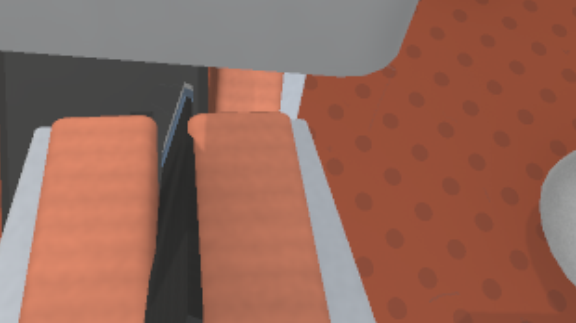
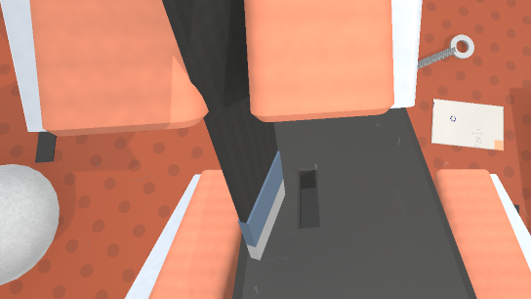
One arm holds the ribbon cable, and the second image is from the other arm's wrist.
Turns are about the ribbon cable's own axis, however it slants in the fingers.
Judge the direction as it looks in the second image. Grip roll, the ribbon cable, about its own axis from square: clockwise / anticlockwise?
clockwise

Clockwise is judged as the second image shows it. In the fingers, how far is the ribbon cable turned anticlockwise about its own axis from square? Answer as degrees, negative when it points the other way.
-20
